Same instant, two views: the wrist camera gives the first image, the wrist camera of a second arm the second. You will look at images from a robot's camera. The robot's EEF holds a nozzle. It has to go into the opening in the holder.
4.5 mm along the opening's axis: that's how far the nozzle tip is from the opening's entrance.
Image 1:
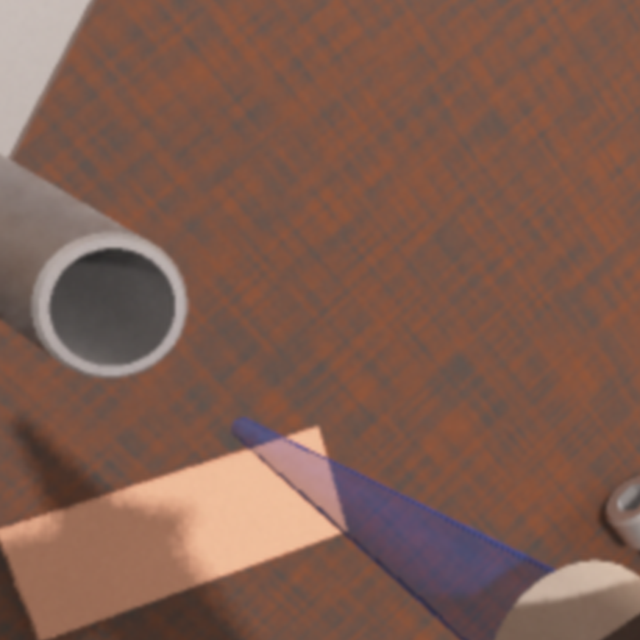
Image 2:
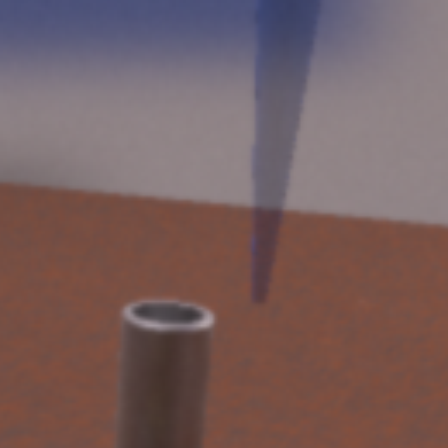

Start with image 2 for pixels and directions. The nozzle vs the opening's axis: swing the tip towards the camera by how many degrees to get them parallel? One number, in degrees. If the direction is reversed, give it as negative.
0

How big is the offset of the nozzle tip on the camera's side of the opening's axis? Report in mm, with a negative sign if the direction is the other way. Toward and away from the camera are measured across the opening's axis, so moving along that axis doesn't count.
6

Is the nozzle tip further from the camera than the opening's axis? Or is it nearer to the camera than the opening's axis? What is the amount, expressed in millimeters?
6 mm nearer

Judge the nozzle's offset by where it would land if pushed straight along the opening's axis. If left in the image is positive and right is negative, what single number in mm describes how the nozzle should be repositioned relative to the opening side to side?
+12 mm
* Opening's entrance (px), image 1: (113, 307)
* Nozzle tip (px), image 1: (241, 427)
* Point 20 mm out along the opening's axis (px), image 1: (221, 377)
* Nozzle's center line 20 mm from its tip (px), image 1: (352, 502)
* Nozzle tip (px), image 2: (258, 301)
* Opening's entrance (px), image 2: (168, 313)
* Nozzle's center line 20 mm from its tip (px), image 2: (273, 151)
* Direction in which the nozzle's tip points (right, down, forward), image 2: [-0.07, 0.93, 0.36]
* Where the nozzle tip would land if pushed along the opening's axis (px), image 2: (255, 333)
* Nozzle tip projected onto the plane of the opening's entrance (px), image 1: (218, 412)

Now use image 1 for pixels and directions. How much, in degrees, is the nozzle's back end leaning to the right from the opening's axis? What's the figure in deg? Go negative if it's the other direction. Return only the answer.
0

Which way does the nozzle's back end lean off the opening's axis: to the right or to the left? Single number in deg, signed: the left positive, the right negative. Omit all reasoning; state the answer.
0

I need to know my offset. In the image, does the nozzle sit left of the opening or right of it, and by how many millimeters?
Right of it, 6 mm

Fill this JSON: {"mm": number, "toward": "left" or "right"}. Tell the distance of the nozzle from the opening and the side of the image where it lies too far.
{"mm": 6, "toward": "right"}
